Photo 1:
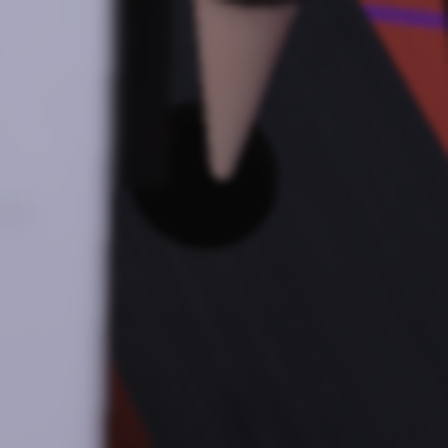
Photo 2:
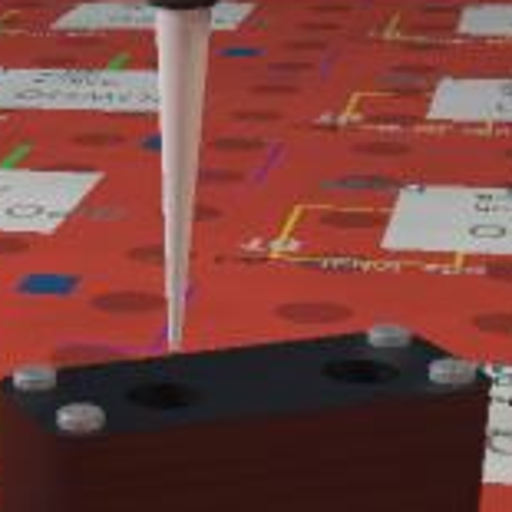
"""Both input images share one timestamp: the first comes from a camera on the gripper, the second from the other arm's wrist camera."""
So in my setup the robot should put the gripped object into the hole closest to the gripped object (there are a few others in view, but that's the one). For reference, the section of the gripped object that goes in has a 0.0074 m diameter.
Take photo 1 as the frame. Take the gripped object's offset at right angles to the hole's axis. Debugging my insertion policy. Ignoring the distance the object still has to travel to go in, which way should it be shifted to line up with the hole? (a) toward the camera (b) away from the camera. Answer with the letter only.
b

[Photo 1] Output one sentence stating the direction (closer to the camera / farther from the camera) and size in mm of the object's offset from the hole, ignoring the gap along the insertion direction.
The object is 1.1 mm closer to the camera.

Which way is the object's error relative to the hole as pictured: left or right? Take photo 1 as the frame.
Right
